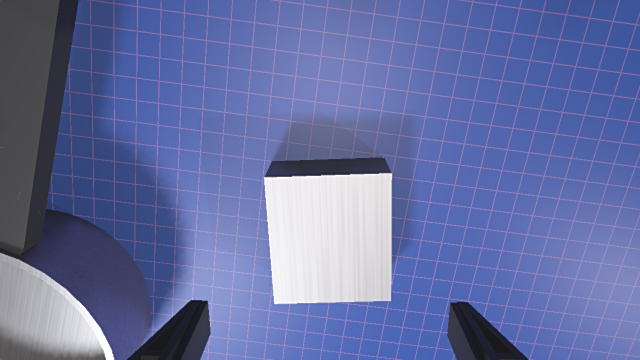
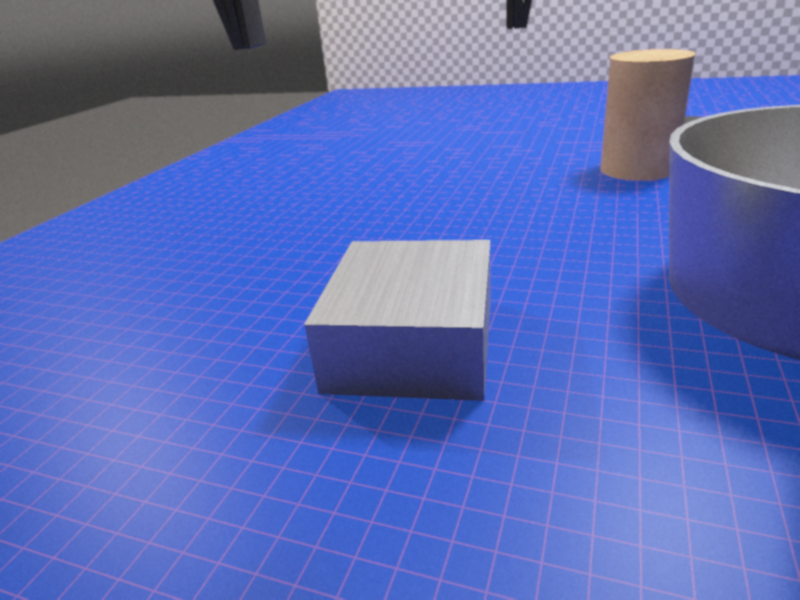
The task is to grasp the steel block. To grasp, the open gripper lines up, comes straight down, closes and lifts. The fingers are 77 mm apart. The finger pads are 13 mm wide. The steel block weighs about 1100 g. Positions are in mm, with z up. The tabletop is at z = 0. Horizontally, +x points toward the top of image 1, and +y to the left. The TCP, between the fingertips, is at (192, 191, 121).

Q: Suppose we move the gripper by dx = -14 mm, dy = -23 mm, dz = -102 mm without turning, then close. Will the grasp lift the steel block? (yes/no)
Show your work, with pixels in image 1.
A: Open fingertips: (299, 231) and (441, 231)
Their height above the table: 19 mm
Way in: a finger hits the steel block at (295, 251).
Answer: no

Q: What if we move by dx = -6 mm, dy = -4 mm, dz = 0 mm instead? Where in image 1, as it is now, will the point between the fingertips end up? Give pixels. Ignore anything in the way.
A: (341, 334)
